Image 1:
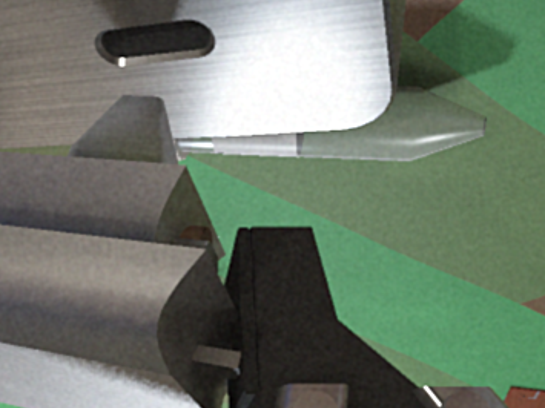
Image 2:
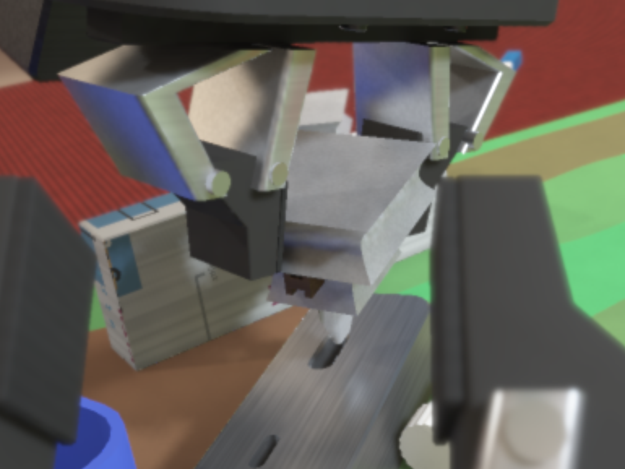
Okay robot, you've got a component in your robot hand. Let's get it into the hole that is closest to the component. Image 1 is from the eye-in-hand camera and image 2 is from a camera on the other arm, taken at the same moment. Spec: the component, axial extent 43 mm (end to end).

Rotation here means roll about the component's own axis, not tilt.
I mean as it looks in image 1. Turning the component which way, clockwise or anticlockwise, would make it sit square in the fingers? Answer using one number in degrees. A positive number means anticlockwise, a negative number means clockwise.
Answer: -17

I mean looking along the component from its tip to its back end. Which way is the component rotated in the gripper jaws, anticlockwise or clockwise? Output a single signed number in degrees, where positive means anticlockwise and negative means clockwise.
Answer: -17
